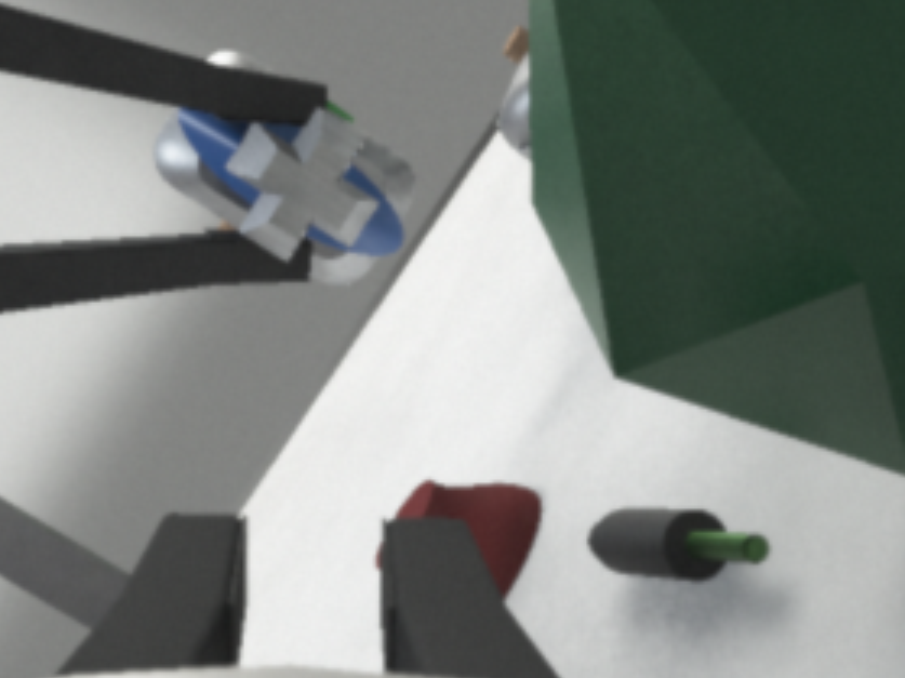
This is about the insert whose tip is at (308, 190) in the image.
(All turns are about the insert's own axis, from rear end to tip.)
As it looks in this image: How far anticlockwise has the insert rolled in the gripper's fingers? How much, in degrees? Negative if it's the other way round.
-28
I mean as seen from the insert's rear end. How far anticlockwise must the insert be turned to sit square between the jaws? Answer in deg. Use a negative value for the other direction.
-28
